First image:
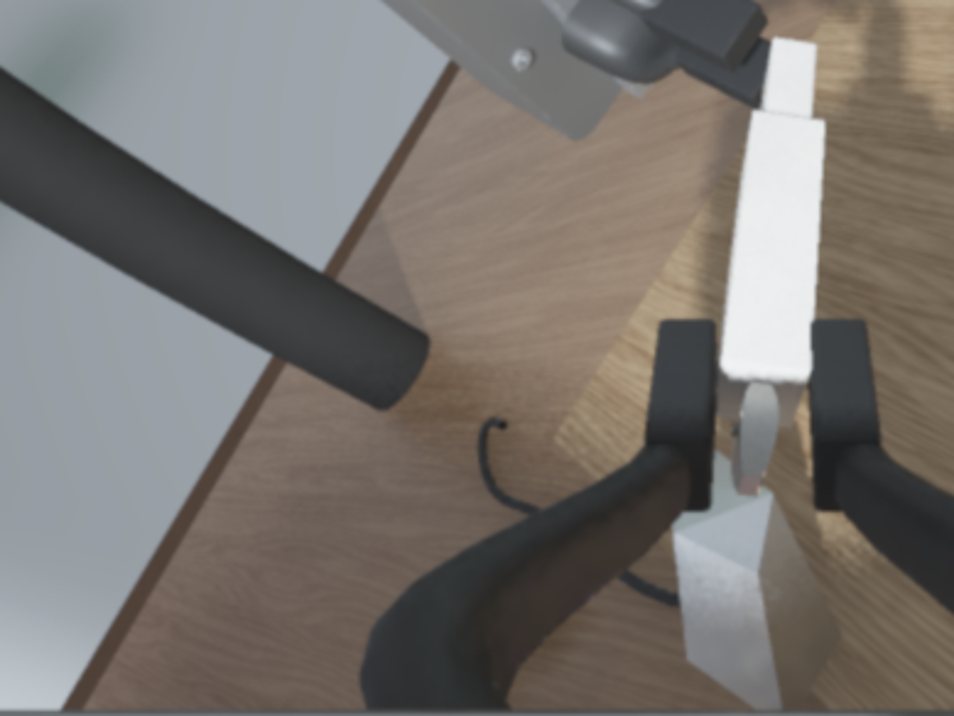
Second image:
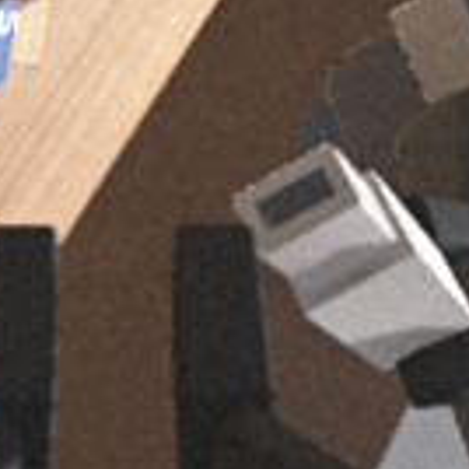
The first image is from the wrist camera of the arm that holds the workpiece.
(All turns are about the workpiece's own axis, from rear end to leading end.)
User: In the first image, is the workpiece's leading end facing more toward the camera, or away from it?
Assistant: Away

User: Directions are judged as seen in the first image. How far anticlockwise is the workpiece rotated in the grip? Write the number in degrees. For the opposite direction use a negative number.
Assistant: -8

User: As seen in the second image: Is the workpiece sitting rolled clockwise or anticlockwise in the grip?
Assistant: Anticlockwise

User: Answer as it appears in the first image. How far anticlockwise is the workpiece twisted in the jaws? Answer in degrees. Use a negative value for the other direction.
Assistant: -8

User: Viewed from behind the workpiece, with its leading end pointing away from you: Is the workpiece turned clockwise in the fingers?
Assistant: Yes

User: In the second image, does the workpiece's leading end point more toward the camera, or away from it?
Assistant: Toward
